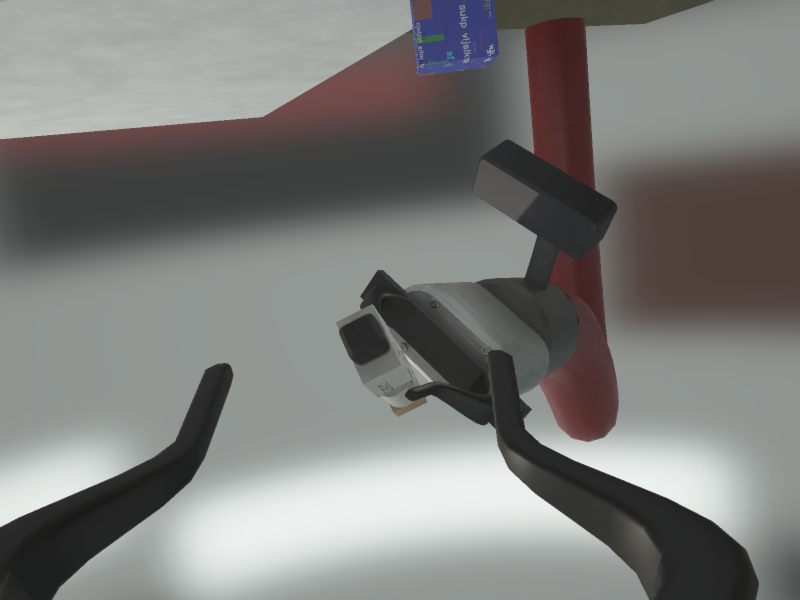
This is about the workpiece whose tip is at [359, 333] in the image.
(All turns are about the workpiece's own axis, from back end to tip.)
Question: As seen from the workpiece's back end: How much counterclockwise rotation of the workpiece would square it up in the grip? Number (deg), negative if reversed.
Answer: -19
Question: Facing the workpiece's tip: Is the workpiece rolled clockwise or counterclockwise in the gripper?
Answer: clockwise
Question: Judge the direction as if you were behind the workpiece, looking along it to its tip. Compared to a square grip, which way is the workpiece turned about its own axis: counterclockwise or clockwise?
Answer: counterclockwise
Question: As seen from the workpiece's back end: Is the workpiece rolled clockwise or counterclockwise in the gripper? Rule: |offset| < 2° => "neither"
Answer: counterclockwise
